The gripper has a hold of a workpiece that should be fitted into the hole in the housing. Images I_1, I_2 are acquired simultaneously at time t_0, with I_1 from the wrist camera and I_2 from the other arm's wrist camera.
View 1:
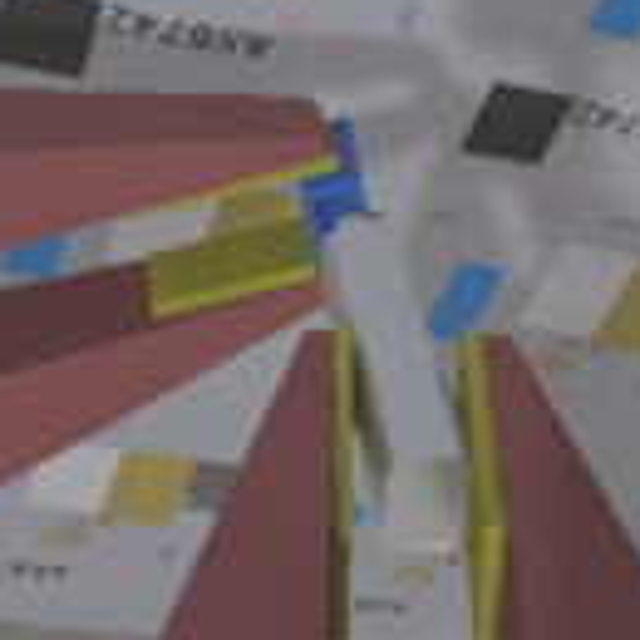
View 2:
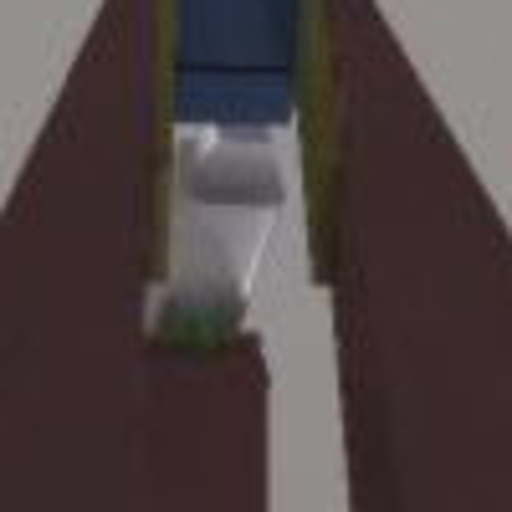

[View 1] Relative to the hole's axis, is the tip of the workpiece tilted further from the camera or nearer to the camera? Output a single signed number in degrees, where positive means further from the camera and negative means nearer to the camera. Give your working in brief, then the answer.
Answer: If it were straight, the workpiece would be seen about 28° from end-on
It's seen about 40° from end-on
Its rear end leans 40 - 28 = 12° further from the camera, so its tip points nearer to the camera
Answer: -12
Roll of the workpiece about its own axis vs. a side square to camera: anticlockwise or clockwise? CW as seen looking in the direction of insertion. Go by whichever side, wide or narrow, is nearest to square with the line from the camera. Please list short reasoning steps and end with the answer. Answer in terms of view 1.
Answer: Across its tip, its midline runs from [338, 235] to [360, 233]
Square to the camera, that would run from [338, 237] to [360, 231]
So it's rolled about 14° clockwise
Answer: Clockwise
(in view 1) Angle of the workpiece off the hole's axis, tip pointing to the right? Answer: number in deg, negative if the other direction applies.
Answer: -6
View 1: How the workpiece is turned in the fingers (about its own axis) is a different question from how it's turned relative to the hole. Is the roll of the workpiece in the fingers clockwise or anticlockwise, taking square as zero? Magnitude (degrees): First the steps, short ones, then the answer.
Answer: Across its tip, its midline runs from [338, 235] to [360, 233]
Square in the fingers, that would run from [338, 235] to [360, 233]
So it's rolled about 0°
Answer: 0°
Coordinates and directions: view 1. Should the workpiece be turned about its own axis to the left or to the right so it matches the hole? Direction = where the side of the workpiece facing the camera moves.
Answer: Left
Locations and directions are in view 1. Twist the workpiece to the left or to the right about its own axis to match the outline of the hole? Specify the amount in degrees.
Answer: Left, 9°
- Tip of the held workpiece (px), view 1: [349, 234]
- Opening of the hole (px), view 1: [339, 229]
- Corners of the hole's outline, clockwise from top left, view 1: [315, 201], [351, 194], [362, 257], [327, 264]
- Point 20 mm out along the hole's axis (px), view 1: [349, 304]
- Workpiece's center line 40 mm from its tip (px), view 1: [417, 462]
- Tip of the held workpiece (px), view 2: [243, 132]
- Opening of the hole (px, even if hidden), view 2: [230, 102]
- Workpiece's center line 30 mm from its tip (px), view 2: [184, 318]
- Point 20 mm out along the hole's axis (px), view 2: [224, 246]
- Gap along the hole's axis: 5.1 mm
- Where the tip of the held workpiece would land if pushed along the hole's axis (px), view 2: [245, 94]
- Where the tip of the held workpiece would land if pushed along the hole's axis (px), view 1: [347, 217]
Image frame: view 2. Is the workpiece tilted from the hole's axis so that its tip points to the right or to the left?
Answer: Right
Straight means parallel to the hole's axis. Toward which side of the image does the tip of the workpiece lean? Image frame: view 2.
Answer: Right
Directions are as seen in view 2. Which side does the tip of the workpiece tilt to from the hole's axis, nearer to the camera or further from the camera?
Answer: Nearer
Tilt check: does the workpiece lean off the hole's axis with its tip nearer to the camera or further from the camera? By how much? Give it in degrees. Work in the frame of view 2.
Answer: Nearer, 4°
